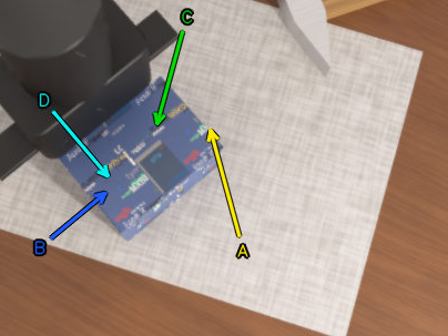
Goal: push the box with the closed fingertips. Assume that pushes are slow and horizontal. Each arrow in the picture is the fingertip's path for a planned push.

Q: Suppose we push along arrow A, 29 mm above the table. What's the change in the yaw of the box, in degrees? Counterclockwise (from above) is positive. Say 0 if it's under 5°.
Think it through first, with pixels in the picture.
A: The push goes from [239, 235] to [210, 130].
In the picture, it goes mostly up.
The center of mass is at [143, 161].
The push's line passes right of the center of mass.
Pushing up, right of the center of mass, turns it counterclockwise.
Answer: 29
